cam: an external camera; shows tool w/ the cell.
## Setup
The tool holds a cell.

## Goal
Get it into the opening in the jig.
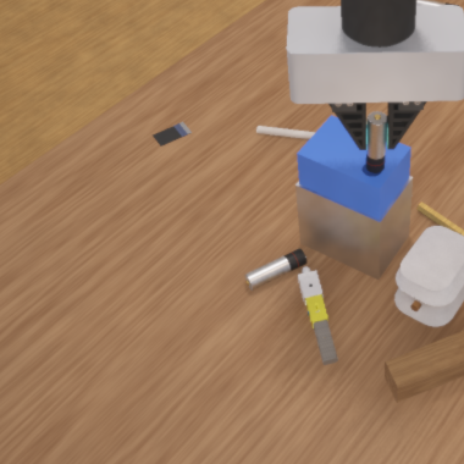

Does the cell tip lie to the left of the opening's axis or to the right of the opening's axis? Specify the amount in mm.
2 mm right
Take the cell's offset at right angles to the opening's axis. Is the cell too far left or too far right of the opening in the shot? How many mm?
Right, 2 mm
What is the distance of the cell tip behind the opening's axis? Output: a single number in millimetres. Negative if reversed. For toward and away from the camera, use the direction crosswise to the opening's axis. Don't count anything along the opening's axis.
2
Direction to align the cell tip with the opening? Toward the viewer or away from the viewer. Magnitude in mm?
2 mm toward
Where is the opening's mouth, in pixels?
x=372, y=169
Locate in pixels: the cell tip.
x=375, y=166
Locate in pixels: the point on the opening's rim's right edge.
x=382, y=169
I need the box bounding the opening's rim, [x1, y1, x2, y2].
[362, 162, 382, 176]
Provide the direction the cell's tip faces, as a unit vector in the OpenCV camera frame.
[-0.06, 0.73, 0.68]
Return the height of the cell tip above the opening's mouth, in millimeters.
1
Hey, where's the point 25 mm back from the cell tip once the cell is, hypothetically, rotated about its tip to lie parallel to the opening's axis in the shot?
x=375, y=143
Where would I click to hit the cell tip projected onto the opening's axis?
x=372, y=168
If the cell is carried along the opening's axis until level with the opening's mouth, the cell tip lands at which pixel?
x=375, y=167
